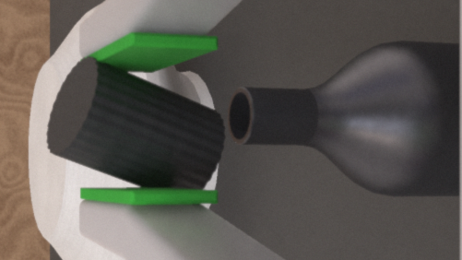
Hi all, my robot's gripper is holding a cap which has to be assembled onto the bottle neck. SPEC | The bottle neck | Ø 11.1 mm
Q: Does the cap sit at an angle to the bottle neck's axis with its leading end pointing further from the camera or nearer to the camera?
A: Further
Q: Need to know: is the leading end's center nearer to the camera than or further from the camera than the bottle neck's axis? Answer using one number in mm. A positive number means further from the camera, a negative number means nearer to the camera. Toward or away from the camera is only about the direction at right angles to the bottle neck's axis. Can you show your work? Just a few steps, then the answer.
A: Leading end at (194, 155), bottle neck at (239, 115)
Gap along the axis ≈ 12.3 mm
Pushed straight on, it lands at (257, 155)
Its miss has a component of 18.8 px nearer to the camera
Scale that way ≈ 2.45 px/mm
Offset = 18.8 / 2.45 = 7.7 mm
Answer: -7.7
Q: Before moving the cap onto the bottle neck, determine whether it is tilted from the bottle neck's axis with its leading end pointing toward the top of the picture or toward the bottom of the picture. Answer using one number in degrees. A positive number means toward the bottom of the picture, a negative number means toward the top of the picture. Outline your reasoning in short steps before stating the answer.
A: Leading end at (194, 155)
20 mm back along its center line: (98, 116)
If it were straight, that would be at (87, 154)
The difference has a component of 38.1 px toward the top of the picture
At about 5.86 px/mm, that's 38.1 / 5.86 = 6.5 mm
Its tail end leans asin(6.5 / 20) = 19° that way, so its leading end points toward the bottom of the picture
Answer: 19
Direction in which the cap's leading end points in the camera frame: [0.87, 0.32, 0.38]
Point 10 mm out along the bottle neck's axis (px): (191, 114)
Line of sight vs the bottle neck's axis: 64°
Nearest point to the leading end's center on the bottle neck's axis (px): (179, 114)
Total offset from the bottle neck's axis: 10.6 mm
